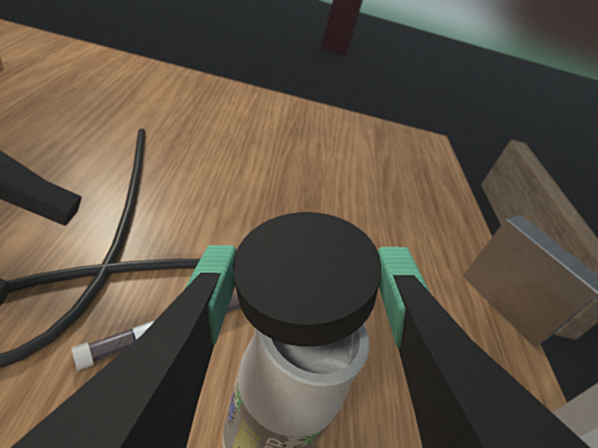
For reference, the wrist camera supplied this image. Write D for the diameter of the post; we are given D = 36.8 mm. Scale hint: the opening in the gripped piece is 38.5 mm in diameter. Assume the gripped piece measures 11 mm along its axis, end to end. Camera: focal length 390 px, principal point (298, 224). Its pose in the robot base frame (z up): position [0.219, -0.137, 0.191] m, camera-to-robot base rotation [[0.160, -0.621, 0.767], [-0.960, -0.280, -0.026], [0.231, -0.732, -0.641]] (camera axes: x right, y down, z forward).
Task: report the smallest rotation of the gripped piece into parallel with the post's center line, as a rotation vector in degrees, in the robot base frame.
[14, 4, 0]
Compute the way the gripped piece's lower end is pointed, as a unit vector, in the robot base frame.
[0.07, -0.23, -0.97]
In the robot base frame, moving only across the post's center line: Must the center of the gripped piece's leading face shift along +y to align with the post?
no
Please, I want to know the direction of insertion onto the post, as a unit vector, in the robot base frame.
[0.00, 0.00, -1.00]
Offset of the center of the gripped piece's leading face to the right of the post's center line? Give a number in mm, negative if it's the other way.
-7.9
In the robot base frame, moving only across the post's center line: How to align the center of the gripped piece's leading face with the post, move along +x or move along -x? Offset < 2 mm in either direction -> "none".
-x
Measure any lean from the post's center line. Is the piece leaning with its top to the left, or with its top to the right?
Top to the left
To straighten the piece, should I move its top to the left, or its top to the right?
Top to the right
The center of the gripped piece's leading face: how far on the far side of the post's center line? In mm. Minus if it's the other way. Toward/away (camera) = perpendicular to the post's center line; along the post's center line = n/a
5.5
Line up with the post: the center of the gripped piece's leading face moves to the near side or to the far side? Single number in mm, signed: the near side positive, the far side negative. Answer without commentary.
5.5
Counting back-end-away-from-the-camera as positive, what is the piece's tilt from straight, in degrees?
-7 degrees
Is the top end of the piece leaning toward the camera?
Yes
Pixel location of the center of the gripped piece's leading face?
(306, 284)
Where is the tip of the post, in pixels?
(315, 329)
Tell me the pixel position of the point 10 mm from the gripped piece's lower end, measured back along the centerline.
(306, 263)
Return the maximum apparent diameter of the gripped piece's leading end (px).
139 px
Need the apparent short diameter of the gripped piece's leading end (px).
111 px
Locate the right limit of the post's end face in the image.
(366, 352)
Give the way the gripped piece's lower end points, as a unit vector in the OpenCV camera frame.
[0.01, 0.73, 0.68]
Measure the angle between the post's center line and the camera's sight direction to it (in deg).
37°
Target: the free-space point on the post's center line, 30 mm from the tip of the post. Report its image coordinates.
(343, 267)
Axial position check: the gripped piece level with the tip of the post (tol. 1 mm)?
no
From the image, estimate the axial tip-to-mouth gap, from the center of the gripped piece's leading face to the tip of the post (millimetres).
11.8 mm
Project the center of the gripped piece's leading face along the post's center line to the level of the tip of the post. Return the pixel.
(298, 306)
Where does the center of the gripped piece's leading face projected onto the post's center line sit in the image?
(325, 307)
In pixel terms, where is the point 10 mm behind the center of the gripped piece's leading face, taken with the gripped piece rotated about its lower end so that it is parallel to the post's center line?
(314, 263)
